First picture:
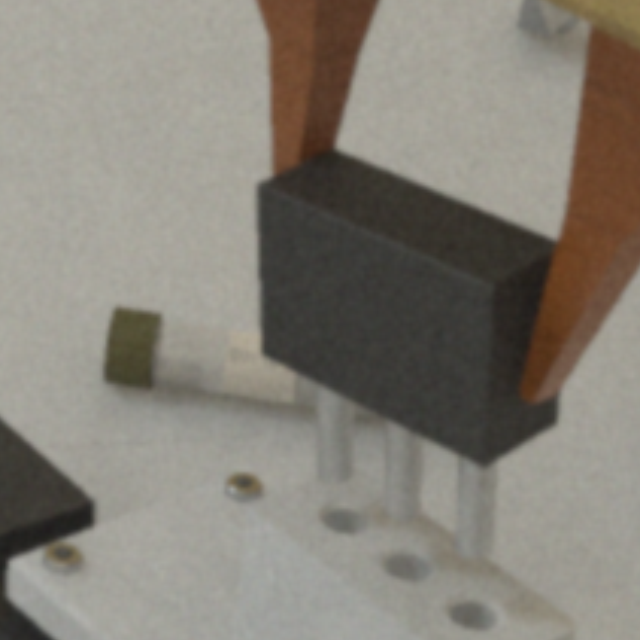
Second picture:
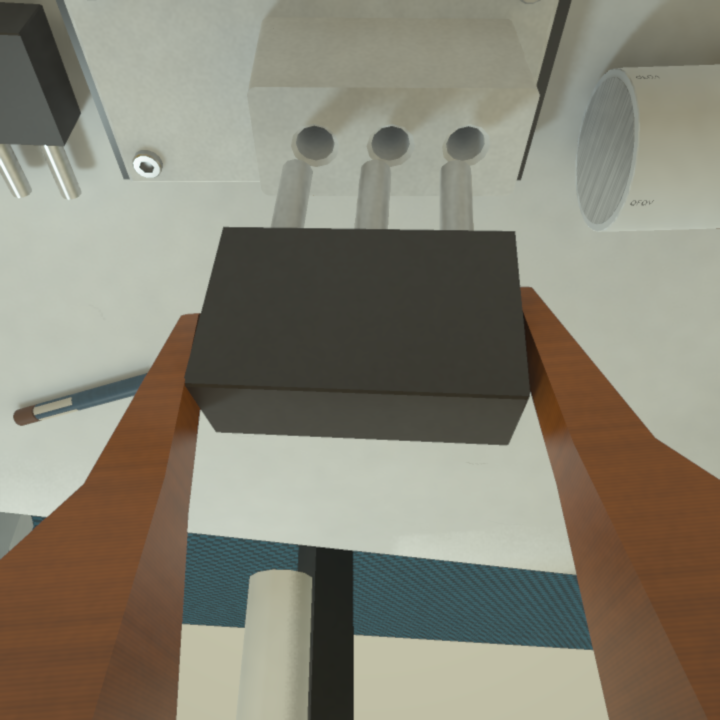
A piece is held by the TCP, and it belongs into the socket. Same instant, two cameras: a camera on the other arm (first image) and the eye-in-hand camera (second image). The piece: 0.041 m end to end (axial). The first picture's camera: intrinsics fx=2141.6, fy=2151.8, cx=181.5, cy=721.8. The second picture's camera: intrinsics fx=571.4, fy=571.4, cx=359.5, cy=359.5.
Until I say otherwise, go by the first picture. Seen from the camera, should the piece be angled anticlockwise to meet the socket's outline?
No

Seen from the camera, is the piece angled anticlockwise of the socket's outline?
Yes

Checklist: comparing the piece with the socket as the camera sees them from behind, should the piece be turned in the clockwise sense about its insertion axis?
Yes

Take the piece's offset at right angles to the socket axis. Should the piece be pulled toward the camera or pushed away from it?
pulled

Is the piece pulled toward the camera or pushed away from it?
pushed

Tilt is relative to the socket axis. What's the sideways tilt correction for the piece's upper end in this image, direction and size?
Right, 7°

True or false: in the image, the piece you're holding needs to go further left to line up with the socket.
False

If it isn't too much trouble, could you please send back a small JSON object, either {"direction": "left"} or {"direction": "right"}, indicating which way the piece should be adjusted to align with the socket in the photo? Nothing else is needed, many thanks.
{"direction": "right"}
